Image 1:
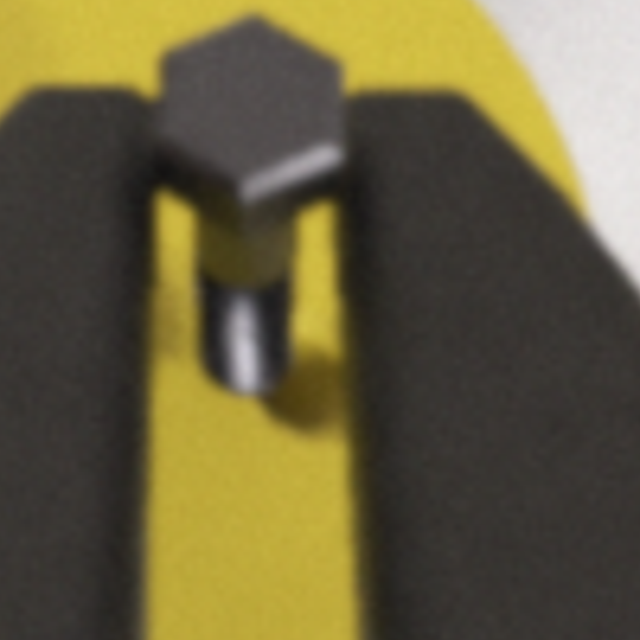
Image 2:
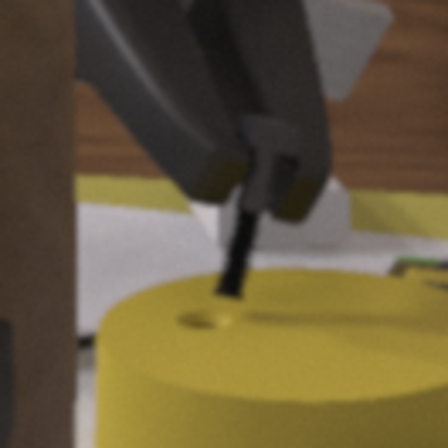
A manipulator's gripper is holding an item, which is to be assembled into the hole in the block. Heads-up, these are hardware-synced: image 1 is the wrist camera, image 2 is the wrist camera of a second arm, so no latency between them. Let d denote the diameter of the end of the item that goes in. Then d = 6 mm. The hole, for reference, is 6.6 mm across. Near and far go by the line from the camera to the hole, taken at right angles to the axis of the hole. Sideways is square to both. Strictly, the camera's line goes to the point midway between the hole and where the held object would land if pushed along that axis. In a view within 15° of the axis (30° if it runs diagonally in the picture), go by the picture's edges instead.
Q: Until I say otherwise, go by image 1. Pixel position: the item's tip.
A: (244,352)

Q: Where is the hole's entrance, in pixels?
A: (306,373)

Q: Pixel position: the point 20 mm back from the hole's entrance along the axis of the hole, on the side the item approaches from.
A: (422,201)

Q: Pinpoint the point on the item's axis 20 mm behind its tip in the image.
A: (246,203)

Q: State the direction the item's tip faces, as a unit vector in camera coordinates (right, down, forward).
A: [-0.09, 0.61, 0.79]

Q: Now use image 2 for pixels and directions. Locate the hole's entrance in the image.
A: (203,320)

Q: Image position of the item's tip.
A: (227,297)

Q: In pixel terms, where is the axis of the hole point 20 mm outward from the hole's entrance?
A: (207,207)

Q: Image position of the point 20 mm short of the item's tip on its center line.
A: (256,185)

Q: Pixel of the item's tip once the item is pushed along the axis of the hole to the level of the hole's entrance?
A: (227,314)

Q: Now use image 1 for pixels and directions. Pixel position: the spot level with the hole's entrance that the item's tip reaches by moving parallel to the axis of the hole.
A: (228,376)

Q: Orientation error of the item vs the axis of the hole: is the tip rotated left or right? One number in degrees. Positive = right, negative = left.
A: 11.5

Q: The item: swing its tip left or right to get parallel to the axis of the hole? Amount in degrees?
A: 11.5 degrees left

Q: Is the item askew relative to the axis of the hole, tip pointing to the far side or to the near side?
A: far side

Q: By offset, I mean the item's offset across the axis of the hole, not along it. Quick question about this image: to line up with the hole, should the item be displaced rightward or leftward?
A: It should be displaced rightward.

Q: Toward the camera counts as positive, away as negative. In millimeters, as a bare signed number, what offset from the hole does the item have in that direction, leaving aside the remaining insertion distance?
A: 3.3

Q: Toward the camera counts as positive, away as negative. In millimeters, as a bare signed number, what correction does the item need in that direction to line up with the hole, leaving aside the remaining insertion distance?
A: -3.3

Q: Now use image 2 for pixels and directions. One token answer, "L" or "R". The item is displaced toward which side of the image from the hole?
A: R

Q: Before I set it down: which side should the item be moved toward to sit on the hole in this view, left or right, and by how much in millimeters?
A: Left, 4.0 millimeters

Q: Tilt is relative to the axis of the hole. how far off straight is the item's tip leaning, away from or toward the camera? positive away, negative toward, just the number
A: -14.0°

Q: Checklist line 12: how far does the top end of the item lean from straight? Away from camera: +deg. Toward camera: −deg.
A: 14.0°
